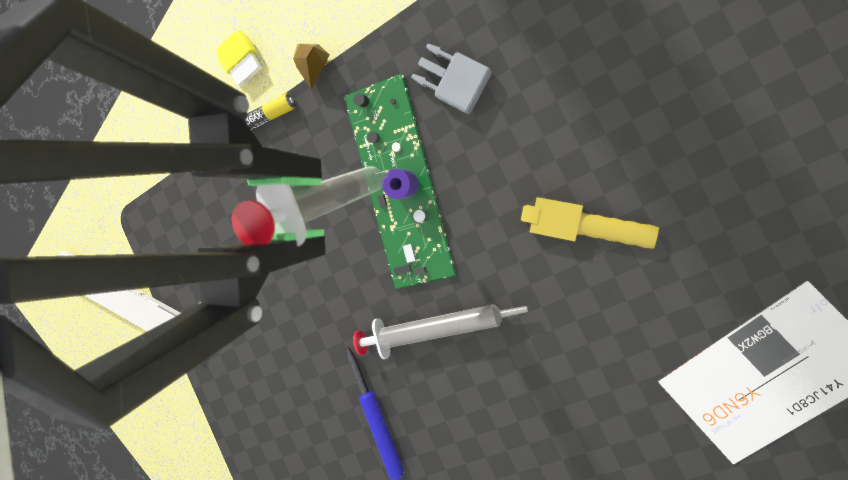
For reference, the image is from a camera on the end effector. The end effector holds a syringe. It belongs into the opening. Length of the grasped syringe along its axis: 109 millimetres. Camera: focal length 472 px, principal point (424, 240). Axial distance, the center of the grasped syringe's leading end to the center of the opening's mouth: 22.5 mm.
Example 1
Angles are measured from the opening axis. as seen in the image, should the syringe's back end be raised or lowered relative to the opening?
it should be raised.
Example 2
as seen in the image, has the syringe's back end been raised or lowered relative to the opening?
it's been lowered.
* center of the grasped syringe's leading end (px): (386, 173)
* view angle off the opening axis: 21.9°
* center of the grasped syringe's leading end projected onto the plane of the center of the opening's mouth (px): (401, 175)
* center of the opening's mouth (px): (395, 183)
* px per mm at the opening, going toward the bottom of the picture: 1.8
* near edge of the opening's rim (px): (401, 184)
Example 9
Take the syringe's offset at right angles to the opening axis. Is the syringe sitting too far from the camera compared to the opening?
No
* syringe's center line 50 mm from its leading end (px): (340, 191)
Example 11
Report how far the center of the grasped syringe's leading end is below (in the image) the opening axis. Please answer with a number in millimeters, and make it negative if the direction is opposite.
-5.1
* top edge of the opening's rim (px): (396, 177)
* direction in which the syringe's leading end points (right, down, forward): [0.32, -0.27, 0.91]
